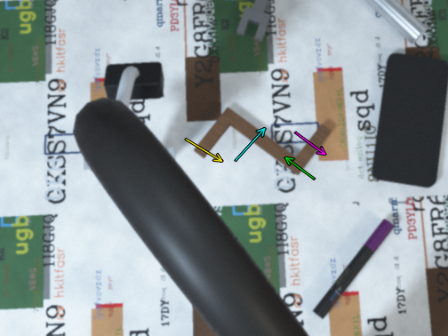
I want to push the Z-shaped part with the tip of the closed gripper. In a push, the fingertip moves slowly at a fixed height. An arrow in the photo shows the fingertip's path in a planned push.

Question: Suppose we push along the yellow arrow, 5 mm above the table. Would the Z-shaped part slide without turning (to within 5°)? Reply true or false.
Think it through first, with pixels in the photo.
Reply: The push goes from (185, 139) to (221, 160).
In the photo, it goes mostly right.
The center of mass is at (262, 141).
The push's line passes below the center of mass.
Pushing right, below the center of mass, turns it counterclockwise.
Answer: false
